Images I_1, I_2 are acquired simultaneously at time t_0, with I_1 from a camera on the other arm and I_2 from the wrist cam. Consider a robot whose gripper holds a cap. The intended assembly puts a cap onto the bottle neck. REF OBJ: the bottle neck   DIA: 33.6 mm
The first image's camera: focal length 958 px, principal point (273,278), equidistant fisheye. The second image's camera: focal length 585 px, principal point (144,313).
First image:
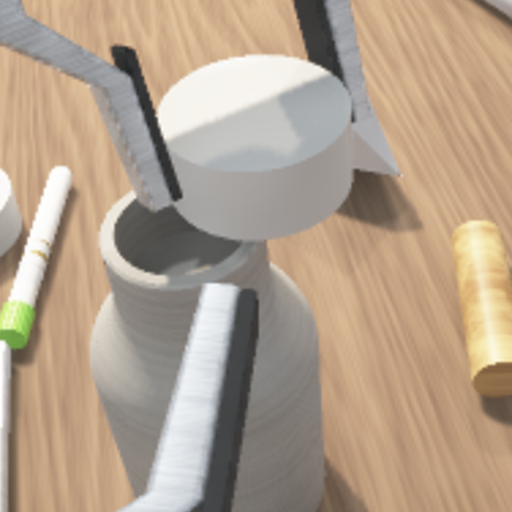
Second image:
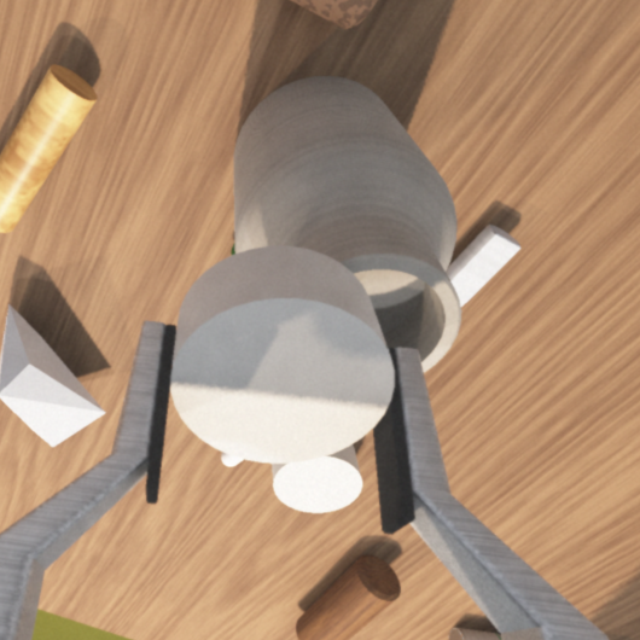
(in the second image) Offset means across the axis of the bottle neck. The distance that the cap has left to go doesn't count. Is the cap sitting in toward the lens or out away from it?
in
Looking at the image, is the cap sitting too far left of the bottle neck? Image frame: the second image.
Yes
